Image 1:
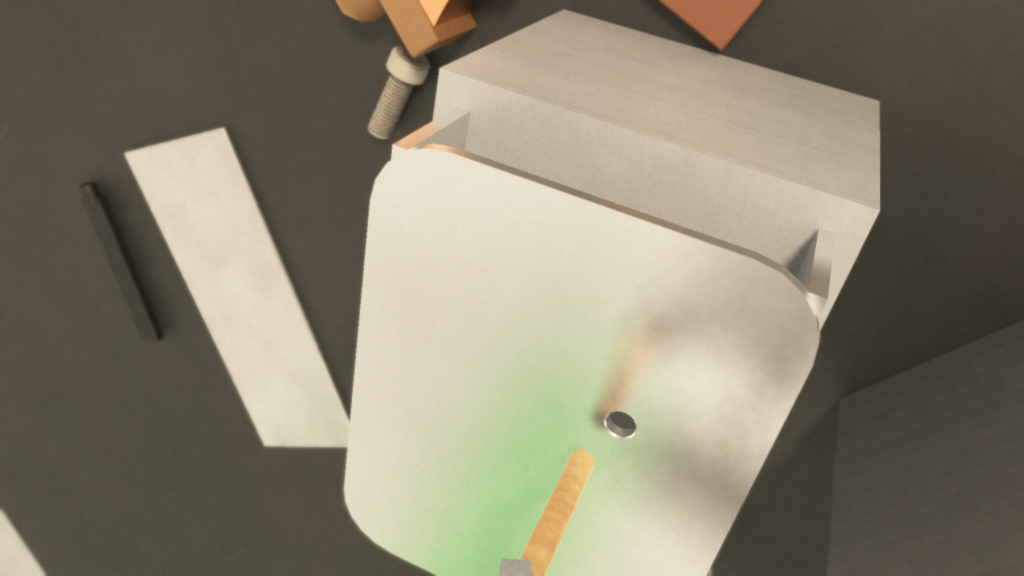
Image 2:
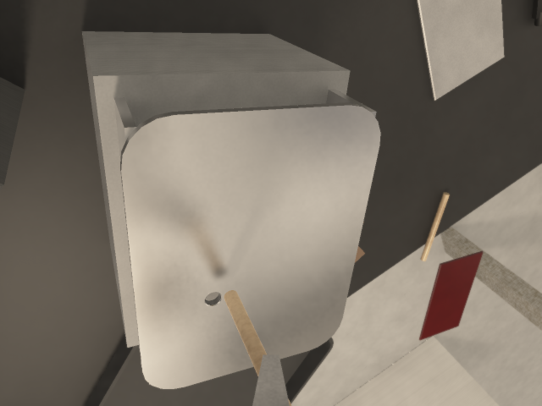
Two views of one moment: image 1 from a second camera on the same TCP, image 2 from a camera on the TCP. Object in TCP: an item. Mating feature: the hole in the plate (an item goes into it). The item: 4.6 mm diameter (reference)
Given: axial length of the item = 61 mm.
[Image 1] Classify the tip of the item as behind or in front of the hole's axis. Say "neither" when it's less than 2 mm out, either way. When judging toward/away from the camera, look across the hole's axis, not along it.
behind
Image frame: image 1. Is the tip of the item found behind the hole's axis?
yes
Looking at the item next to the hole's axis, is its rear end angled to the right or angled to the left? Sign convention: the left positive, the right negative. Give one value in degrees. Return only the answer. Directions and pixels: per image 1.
-1
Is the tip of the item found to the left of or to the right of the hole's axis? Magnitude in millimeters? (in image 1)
left, 3 mm
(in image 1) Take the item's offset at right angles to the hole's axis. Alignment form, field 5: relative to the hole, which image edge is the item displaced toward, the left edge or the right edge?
Left edge
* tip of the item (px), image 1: [583, 459]
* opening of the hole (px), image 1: [620, 425]
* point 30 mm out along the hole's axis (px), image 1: [567, 541]
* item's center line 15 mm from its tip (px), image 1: [556, 516]
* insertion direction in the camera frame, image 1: [0.38, -0.45, 0.81]
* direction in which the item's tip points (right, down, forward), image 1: [0.37, -0.45, 0.81]
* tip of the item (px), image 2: [230, 295]
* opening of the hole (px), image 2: [213, 299]
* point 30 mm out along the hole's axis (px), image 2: [243, 368]
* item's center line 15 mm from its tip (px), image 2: [245, 328]
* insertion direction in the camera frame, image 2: [-0.39, -0.48, 0.79]
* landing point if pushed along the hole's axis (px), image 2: [224, 283]
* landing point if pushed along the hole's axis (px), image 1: [593, 438]
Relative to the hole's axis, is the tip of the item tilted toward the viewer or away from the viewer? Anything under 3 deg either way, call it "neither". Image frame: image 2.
neither
